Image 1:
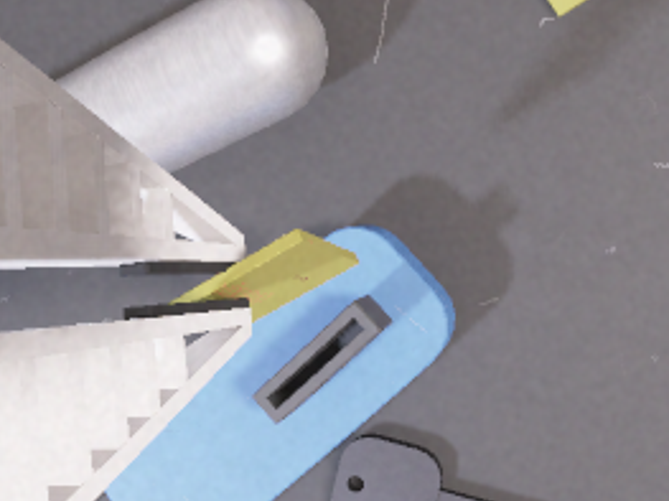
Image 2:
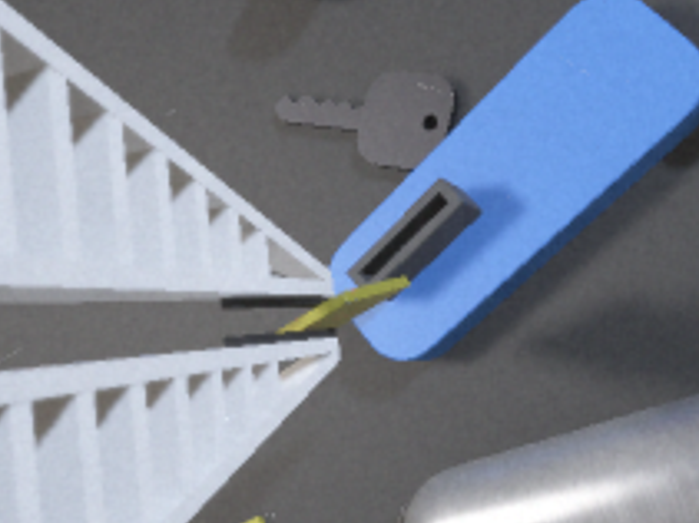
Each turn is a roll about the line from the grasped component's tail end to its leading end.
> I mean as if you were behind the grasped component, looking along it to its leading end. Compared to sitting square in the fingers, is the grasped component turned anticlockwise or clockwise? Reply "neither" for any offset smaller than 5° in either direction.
Anticlockwise
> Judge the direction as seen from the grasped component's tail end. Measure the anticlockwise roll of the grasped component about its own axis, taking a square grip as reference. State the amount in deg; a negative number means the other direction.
23.1
